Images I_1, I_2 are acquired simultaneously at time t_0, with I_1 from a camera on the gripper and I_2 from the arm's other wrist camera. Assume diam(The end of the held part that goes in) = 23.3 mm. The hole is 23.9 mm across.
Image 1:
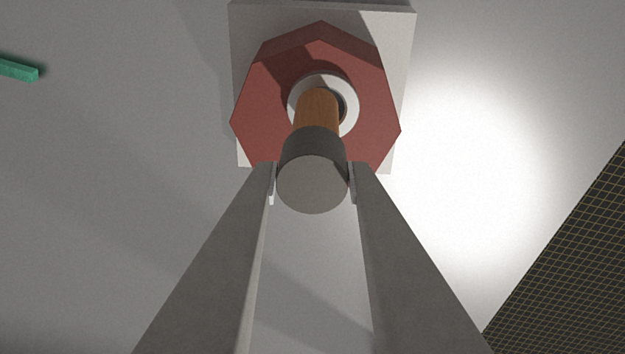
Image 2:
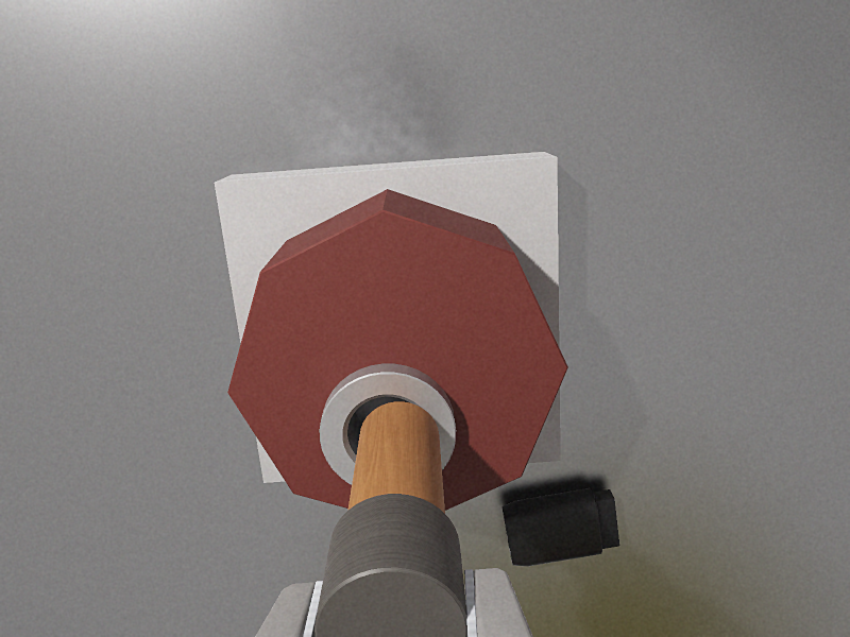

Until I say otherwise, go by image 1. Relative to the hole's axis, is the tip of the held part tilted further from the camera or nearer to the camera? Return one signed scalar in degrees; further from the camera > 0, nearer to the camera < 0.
0
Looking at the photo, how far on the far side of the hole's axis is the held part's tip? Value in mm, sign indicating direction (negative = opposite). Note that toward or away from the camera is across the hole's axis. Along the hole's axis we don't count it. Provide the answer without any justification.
-0.8
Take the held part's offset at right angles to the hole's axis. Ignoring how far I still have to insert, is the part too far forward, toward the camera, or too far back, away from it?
It's too far forward.
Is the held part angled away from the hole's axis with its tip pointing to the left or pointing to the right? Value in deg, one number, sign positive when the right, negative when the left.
0
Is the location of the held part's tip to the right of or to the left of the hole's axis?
Left
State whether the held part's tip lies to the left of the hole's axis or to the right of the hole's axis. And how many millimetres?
3.4 mm left
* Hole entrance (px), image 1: (323, 109)
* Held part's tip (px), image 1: (317, 107)
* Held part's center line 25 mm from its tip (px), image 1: (315, 127)
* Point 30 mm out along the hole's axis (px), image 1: (321, 134)
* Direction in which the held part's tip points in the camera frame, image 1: [0.04, -0.54, 0.84]
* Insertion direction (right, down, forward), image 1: [0.04, -0.54, 0.84]
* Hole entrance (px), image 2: (387, 435)
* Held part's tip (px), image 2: (399, 437)
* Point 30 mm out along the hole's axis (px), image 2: (384, 492)
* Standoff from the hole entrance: 0.2 mm
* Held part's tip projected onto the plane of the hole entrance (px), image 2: (399, 437)
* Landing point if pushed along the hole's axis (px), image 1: (317, 107)
